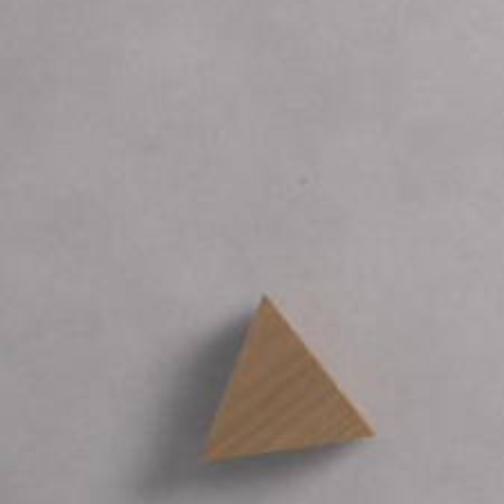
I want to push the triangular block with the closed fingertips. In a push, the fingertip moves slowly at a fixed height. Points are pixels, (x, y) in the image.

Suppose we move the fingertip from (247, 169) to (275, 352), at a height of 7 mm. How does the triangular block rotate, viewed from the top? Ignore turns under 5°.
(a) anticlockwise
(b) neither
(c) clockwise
b
